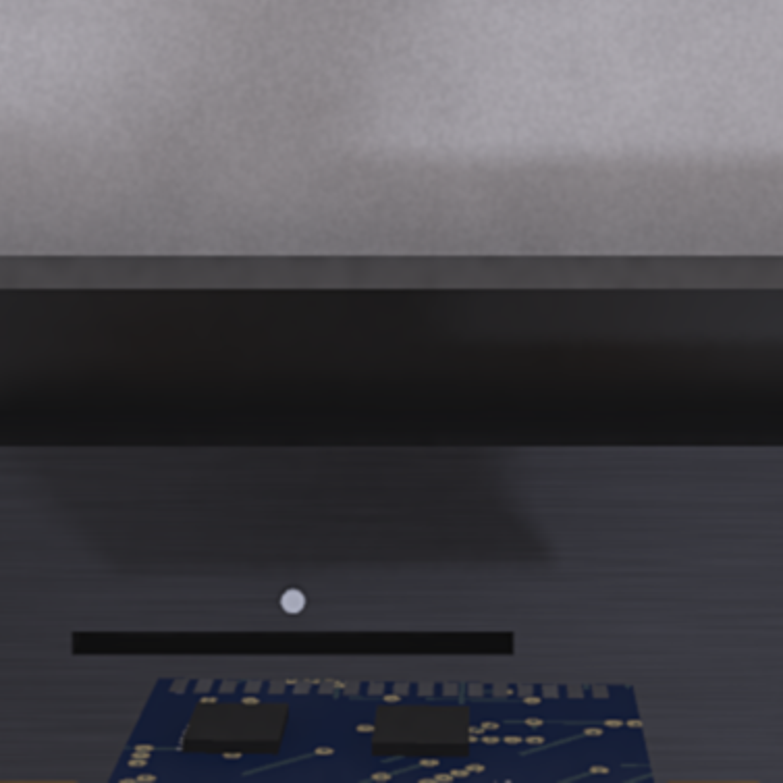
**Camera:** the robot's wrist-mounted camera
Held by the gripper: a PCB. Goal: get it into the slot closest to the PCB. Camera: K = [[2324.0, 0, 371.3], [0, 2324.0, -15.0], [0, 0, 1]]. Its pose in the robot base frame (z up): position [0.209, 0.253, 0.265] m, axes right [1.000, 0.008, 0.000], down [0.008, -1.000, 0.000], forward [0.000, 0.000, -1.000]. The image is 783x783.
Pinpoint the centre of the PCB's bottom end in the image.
(394, 690)

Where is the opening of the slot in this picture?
(293, 643)

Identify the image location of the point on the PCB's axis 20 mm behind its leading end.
(383, 770)

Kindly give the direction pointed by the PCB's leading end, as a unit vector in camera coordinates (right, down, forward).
[0.05, 0.01, 1.00]

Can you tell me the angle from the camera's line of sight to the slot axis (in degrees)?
16°

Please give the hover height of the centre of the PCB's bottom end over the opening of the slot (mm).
16.6 mm

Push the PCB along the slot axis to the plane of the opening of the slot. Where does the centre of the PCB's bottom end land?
(392, 633)

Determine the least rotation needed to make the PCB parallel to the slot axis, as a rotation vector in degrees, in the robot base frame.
[1, 3, 0]

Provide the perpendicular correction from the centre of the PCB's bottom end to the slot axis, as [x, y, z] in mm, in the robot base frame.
[-8.8, -1.0, 0.0]

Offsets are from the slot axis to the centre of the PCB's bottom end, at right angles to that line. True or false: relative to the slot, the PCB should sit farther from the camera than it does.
True

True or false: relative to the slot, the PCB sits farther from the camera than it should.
False

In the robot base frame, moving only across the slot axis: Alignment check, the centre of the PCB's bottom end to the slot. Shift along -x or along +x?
-x

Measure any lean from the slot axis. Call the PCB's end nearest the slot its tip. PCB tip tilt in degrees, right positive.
3

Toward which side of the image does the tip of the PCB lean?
Right
